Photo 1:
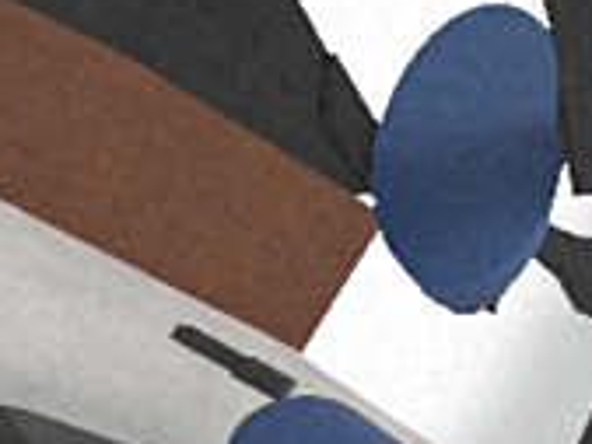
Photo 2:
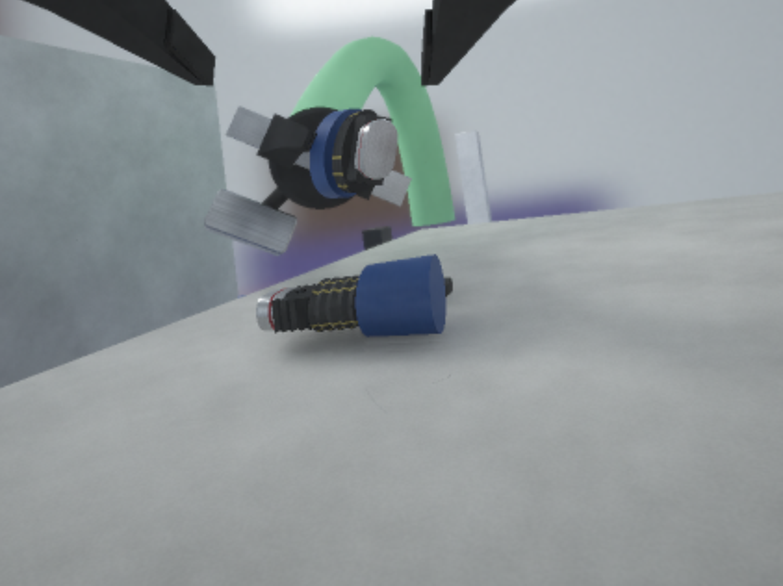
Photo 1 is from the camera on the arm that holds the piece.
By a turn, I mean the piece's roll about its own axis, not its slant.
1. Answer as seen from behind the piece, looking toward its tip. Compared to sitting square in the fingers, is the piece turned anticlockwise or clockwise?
clockwise
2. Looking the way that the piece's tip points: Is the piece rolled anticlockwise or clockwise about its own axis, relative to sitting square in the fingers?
clockwise
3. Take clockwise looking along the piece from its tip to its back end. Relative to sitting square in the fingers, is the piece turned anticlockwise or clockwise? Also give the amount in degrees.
anticlockwise, 14°
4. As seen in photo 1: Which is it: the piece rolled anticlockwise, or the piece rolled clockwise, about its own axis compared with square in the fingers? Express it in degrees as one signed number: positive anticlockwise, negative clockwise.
-14
